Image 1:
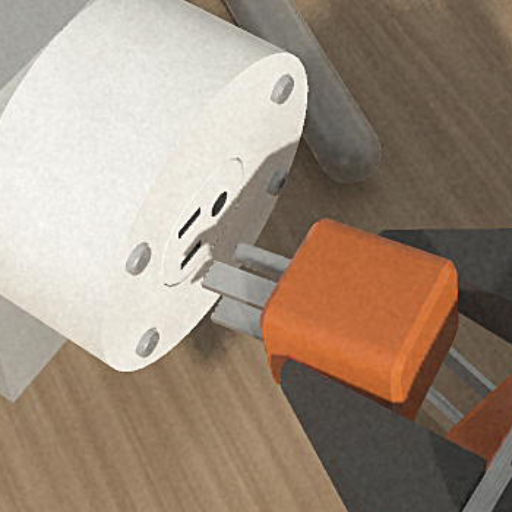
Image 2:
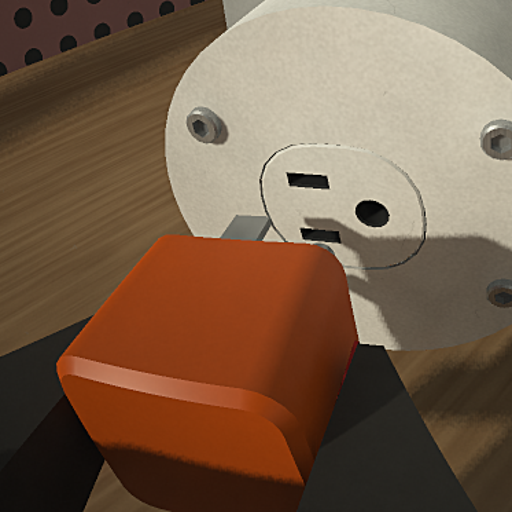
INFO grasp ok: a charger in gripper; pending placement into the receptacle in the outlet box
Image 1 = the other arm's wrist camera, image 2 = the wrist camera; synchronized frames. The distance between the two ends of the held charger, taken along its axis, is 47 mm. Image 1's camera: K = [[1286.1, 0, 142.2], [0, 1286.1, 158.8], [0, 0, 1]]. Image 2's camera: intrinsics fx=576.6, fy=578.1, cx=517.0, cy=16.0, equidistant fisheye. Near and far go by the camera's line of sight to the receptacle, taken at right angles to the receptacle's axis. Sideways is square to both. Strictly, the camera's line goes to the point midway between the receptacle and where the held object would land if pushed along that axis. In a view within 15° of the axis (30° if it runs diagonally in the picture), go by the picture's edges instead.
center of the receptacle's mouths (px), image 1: (203, 222)
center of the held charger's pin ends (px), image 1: (224, 272)
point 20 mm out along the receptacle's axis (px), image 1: (281, 267)
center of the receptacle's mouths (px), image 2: (340, 211)
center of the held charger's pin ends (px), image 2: (289, 251)
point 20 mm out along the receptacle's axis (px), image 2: (307, 290)
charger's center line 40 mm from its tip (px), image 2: (208, 426)
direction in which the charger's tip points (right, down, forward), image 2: [-0.08, -0.17, 0.98]
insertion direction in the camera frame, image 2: [0.01, -0.33, 0.94]
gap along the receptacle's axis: 10.0 mm
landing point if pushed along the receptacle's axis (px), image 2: (306, 216)
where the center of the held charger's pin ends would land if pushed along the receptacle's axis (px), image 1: (185, 249)
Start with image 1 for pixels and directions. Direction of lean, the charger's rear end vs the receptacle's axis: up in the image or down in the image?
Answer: up
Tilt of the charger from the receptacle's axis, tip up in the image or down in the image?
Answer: down
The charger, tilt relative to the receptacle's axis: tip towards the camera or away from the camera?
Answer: away
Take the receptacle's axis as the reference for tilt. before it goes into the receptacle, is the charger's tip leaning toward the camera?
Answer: no
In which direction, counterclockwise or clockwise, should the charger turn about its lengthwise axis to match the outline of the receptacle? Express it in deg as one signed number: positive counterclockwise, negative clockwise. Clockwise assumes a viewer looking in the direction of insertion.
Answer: -1
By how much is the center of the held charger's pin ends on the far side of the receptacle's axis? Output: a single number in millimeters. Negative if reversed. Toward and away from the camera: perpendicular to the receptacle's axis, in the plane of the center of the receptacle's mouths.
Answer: -1.6
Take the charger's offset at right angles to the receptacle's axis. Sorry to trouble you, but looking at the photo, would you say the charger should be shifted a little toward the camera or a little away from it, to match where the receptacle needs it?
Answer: away
